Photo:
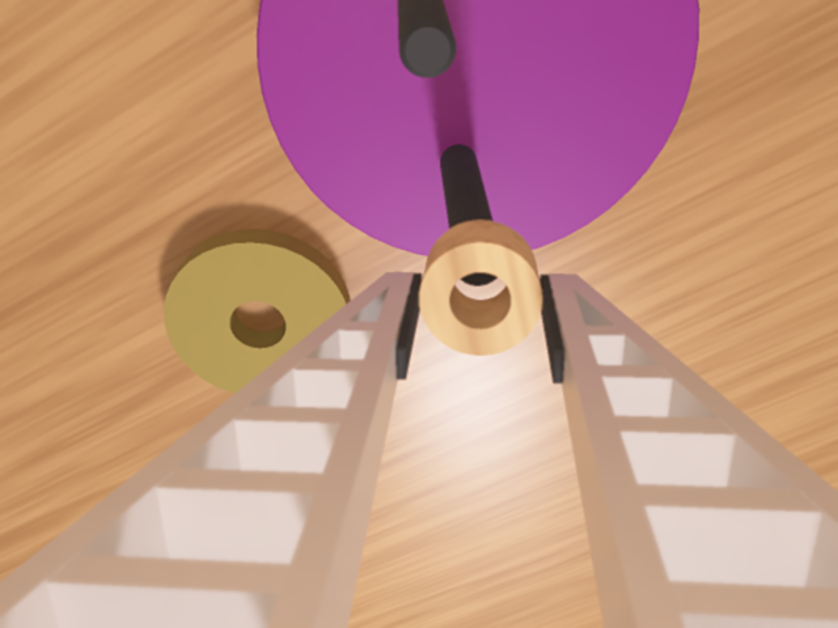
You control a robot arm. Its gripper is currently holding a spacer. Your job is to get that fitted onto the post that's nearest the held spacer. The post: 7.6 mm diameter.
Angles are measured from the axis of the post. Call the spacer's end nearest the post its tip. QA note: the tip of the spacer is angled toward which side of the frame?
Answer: Right
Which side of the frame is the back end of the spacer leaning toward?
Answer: Left
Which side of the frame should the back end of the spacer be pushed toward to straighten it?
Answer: Right
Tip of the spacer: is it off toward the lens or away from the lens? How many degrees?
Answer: Away from the lens, 10°
